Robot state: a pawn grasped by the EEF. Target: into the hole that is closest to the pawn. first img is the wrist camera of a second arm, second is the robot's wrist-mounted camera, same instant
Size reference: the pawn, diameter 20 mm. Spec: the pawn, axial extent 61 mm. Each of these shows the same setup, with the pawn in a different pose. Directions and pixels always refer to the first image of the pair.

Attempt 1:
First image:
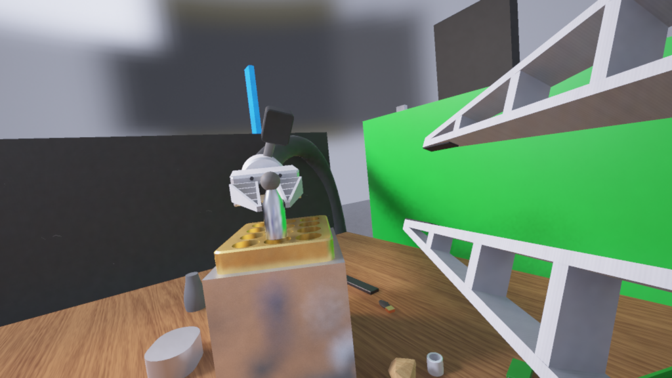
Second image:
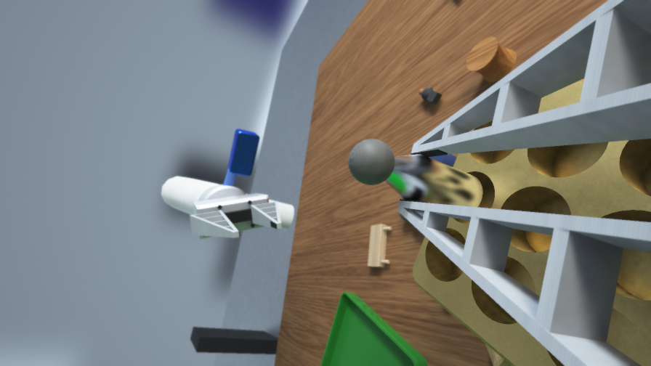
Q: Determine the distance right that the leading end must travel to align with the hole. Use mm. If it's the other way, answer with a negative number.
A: 0
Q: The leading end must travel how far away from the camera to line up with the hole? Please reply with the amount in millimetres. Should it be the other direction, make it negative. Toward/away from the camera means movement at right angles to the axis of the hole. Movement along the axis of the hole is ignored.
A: 1
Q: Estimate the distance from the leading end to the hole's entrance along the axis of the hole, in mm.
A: 3 mm

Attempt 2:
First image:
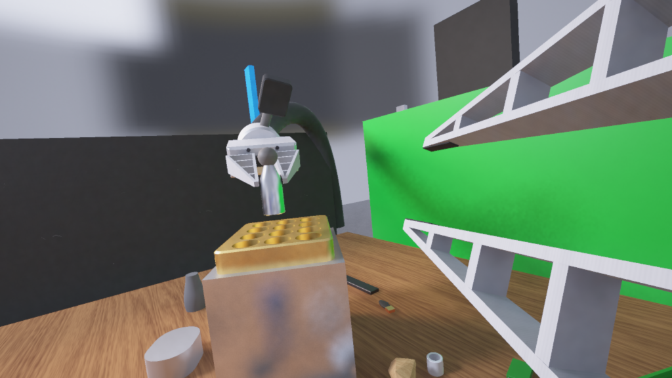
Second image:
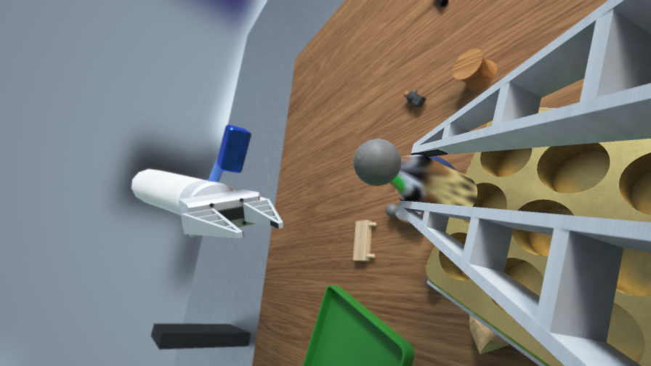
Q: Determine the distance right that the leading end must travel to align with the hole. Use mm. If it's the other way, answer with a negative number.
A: 0
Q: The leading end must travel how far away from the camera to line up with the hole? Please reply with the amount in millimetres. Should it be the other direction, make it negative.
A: -2
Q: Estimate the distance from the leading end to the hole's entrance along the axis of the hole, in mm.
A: 25 mm

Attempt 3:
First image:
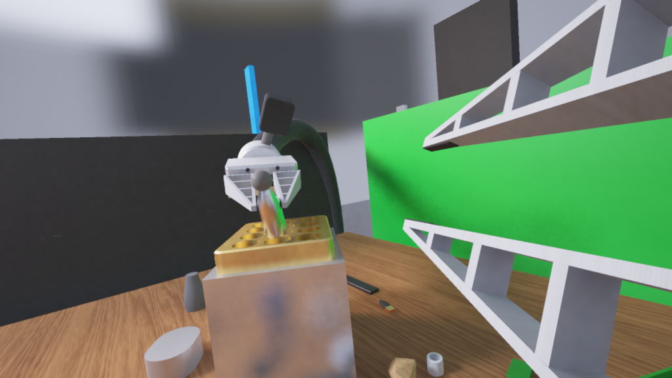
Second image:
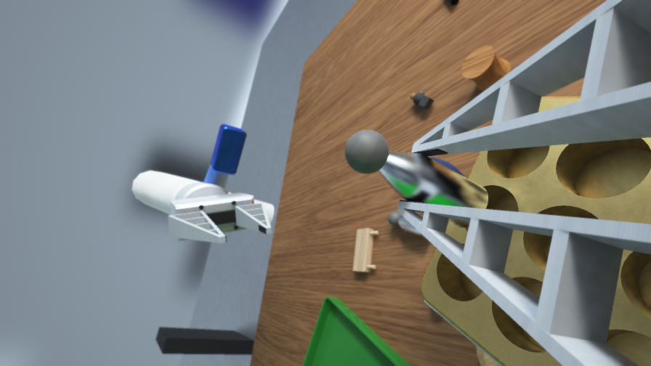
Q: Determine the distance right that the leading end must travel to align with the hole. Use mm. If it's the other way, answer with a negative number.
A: 0
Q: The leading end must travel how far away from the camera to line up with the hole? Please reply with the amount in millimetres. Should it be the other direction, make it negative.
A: 3
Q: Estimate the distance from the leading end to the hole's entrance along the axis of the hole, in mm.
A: 8 mm

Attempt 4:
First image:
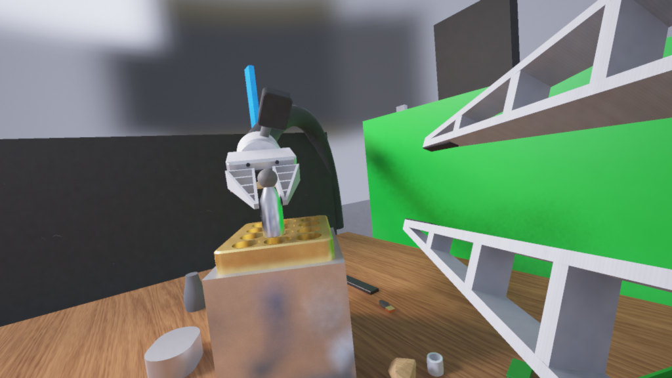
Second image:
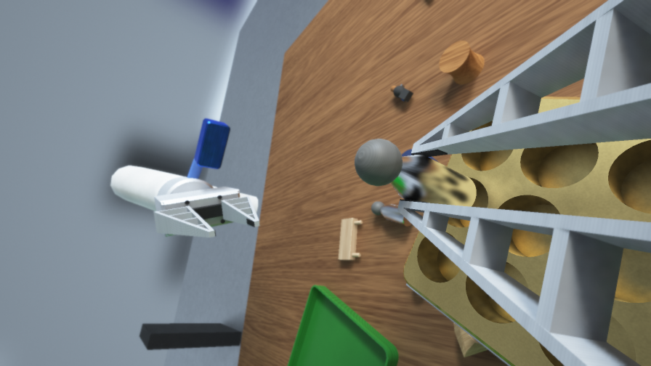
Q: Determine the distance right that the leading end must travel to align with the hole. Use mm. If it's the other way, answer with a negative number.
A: 2
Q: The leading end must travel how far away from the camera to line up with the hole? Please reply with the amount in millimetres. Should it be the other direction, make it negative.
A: 0
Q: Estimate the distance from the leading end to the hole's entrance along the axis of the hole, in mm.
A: 5 mm
